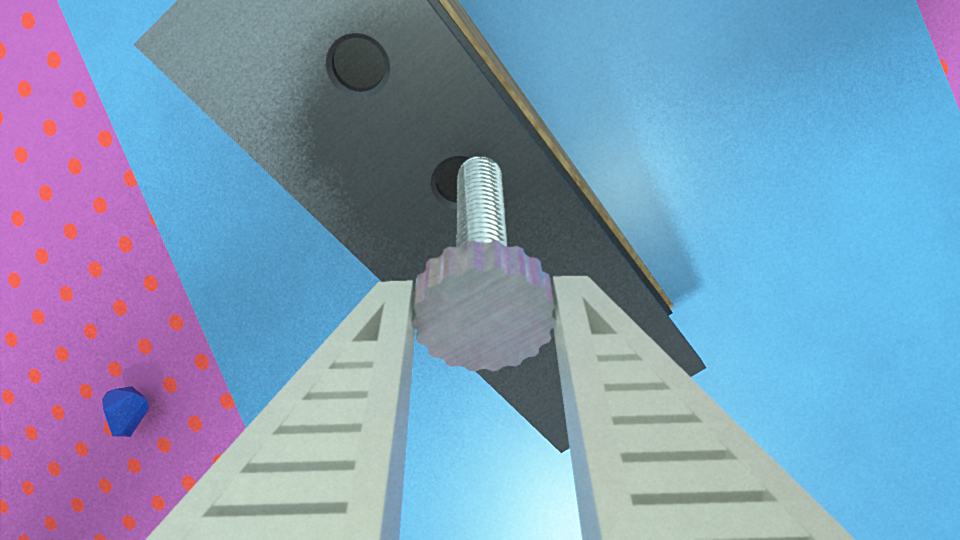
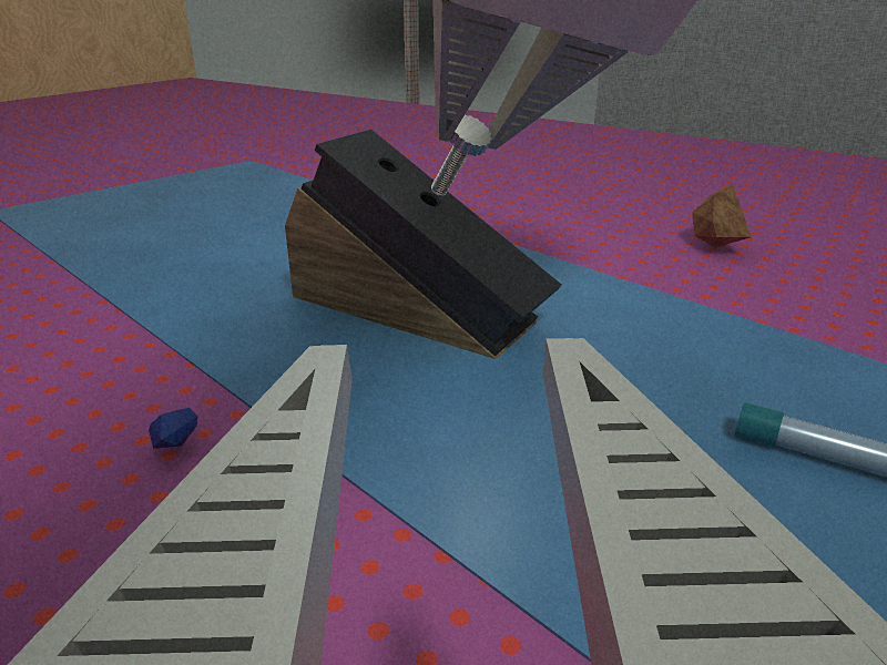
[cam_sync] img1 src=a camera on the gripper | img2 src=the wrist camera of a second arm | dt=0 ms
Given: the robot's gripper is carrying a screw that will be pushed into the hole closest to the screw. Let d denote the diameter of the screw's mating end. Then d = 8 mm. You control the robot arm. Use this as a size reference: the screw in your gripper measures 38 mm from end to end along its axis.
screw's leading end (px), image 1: [479, 174]
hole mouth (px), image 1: [459, 183]
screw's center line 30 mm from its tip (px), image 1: [482, 284]
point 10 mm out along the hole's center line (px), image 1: [462, 205]
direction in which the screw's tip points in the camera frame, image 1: [-0.02, -0.64, 0.77]
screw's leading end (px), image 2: [438, 190]
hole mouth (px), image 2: [430, 199]
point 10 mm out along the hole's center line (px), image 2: [438, 182]
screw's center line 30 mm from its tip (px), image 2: [464, 143]
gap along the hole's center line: 3.7 mm
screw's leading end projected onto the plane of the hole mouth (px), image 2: [435, 196]
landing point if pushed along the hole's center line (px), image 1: [478, 167]
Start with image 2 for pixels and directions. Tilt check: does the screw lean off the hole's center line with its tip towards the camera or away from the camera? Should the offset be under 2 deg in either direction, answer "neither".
away
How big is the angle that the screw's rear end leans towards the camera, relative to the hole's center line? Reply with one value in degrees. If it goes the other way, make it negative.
9.9
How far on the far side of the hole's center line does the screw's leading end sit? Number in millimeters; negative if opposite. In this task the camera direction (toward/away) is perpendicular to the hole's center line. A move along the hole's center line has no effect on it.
4.4
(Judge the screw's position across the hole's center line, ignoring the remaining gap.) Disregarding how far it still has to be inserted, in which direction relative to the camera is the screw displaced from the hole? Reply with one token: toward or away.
away
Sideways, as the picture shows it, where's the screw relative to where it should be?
Too far right
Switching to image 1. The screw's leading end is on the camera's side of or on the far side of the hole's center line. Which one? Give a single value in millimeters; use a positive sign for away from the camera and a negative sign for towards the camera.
-2.5
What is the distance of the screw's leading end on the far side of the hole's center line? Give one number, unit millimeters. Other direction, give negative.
-2.5
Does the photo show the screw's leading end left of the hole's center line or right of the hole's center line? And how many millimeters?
right, 3.9 mm
